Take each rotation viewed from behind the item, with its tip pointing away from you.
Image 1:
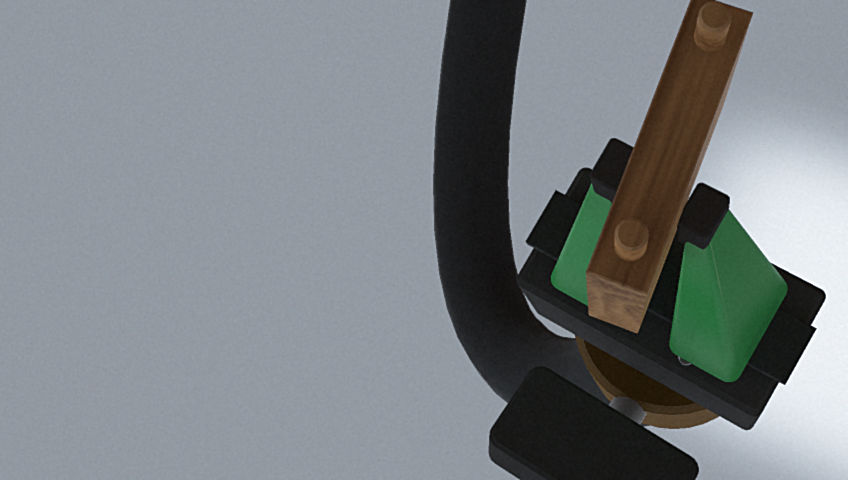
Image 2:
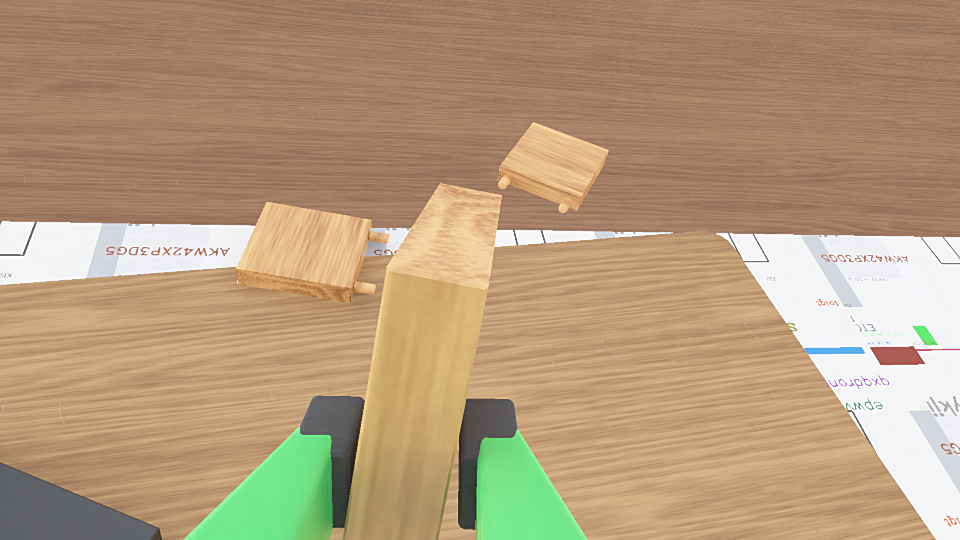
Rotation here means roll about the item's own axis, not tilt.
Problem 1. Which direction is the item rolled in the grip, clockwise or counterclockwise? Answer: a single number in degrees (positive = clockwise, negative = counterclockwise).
+9.0
